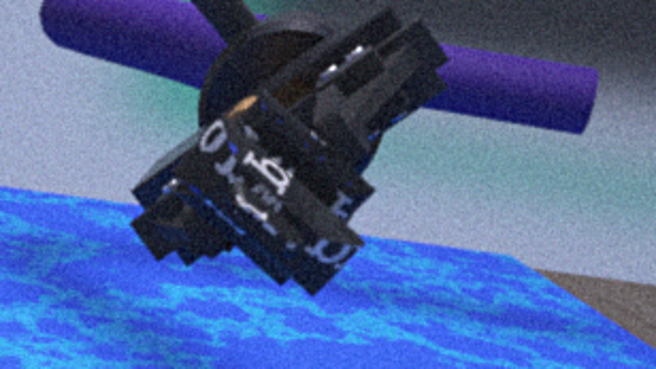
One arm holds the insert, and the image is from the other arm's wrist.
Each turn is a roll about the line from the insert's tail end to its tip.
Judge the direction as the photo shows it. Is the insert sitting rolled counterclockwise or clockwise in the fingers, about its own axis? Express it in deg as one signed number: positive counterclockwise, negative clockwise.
12
